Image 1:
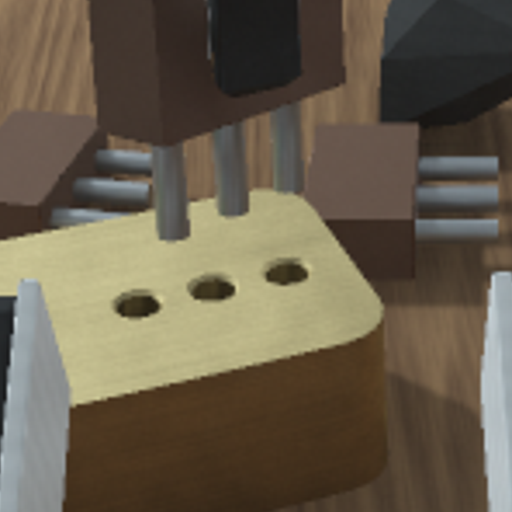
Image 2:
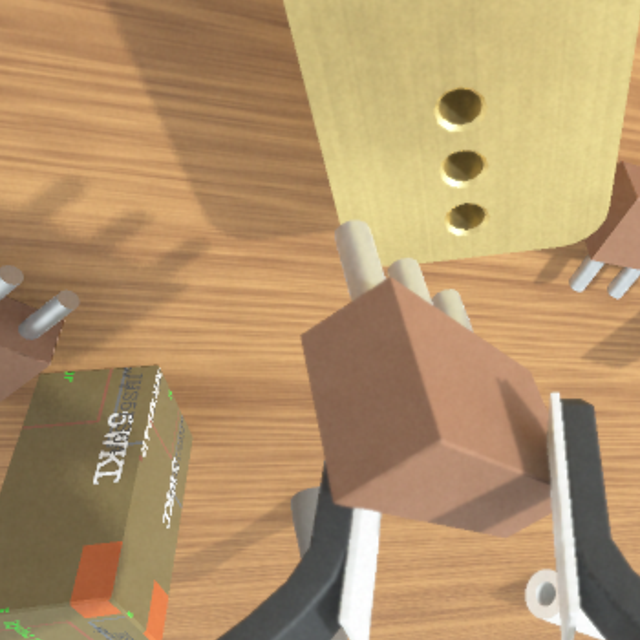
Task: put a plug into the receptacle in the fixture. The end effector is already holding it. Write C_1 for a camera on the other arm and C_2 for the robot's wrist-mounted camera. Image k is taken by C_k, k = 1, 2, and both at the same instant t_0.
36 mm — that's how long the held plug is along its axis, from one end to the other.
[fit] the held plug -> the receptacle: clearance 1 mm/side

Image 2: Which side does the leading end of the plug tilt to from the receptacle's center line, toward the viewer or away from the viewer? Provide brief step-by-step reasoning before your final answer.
If it were straight, the plug would be seen about 49° from end-on
It's seen about 52° from end-on
Its tail end leans 52 - 49 = 3° away from the viewer, so its leading end points toward the viewer
Final answer: toward
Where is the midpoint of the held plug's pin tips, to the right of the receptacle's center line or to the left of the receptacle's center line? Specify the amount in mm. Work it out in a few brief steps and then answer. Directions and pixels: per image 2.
Leading end at (403, 268), receptacle at (464, 169)
Gap along the axis ≈ 19.4 mm
Pushed straight in, it lands at (395, 181)
Its miss has a component of 69.5 px to the left
Scale that way ≈ 6.02 px/mm
Offset = 69.5 / 6.02 = 11.5 mm
Final answer: 11.5 mm left
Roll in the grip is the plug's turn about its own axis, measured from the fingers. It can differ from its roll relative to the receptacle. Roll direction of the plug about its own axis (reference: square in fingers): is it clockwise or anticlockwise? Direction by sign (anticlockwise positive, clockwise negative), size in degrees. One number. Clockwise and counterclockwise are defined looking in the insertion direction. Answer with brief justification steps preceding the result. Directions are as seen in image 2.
Across its leading end, its midline runs from (391, 276) to (414, 261)
Square in the fingers, that would run from (388, 272) to (417, 264)
So it's rolled about 29° anticlockwise
Final answer: 29
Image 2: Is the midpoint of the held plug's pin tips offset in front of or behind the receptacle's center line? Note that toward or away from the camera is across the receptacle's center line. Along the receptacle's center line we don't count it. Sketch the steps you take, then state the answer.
Image 2: leading end at (403, 268), receptacle at (464, 169)
Image 1: leading end at (233, 211), receptacle at (213, 287)
Let g be the gap along the axis, d the offset away from image 2's camera, and s the offset to the right in image 2
s ≈ -11.5 mm
In image 2 it looks 12.8 mm out along the axis: 0.66 g + 0.75 d + 0.06 s = 12.8
In image 1 it looks 3.9 mm across the axis (right is positive): 0.97 d - 0.26 s = 3.9
Solving: g = 19.4 mm, d = 0.9 mm
Final answer: behind
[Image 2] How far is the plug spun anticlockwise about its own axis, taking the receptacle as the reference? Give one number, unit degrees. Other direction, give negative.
30
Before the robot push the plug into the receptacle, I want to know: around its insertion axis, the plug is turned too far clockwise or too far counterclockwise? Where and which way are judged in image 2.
Too far counterclockwise
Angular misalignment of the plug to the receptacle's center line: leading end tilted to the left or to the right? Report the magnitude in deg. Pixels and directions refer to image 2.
10 degrees left
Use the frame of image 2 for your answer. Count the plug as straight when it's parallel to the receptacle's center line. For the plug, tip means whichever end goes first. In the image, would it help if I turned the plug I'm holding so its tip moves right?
Yes
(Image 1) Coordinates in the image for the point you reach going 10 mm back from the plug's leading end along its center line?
(228, 144)
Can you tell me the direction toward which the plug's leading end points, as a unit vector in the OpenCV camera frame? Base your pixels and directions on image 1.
[0.04, 0.98, 0.18]
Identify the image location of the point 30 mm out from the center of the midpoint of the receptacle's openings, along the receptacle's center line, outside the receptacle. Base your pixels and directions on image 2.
(490, 310)
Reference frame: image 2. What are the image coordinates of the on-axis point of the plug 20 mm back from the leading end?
(441, 383)
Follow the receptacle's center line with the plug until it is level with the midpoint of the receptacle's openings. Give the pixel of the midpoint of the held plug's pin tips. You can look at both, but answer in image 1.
(242, 324)
